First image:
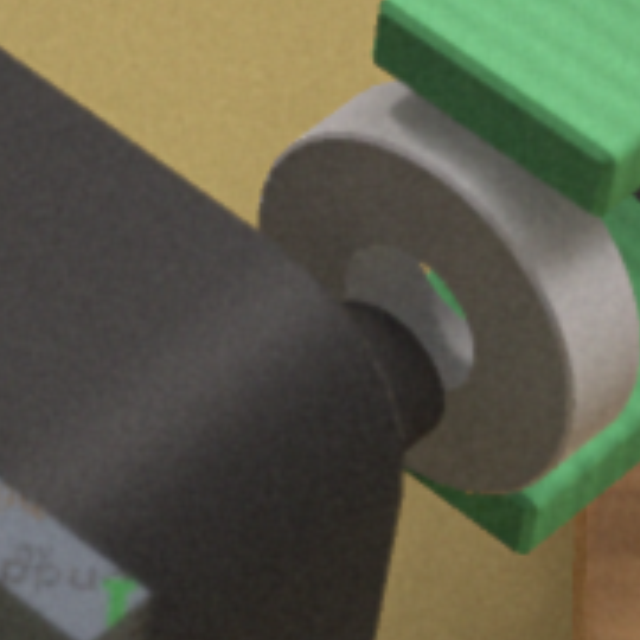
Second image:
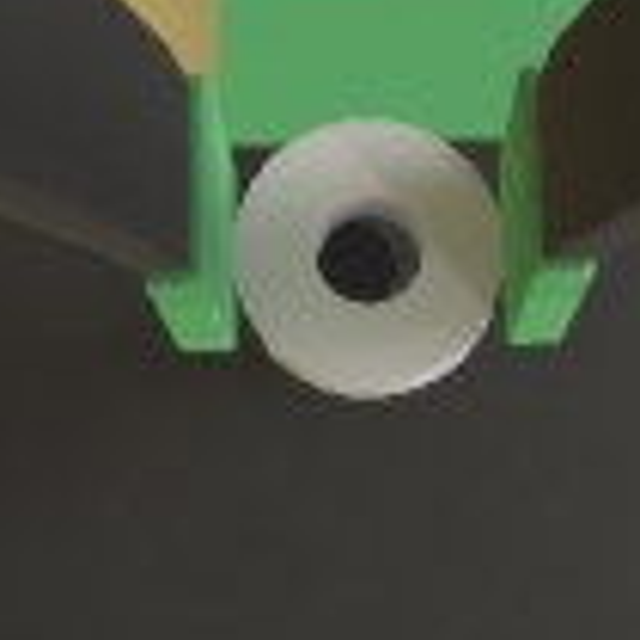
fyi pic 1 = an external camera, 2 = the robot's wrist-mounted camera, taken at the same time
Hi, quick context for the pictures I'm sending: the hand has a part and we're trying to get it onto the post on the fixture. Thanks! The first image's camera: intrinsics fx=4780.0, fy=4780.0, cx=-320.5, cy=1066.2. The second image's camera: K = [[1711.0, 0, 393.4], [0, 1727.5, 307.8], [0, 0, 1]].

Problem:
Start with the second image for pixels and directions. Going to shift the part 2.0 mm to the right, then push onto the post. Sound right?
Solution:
No. That move goes the wrong way. Shift the part 2.0 mm to the left. Then guide it straight on.
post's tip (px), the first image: (384, 368)
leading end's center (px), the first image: (408, 318)
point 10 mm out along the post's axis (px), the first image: (501, 272)
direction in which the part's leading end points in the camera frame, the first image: [-0.72, 0.58, -0.38]
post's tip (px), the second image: (346, 268)
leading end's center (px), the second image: (368, 266)
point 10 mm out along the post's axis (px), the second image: (345, 240)
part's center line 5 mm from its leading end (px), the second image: (368, 252)
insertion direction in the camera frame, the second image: [-0.02, 0.21, 0.98]
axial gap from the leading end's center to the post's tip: 2.2 mm
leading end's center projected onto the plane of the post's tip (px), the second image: (368, 272)
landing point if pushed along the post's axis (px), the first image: (382, 340)
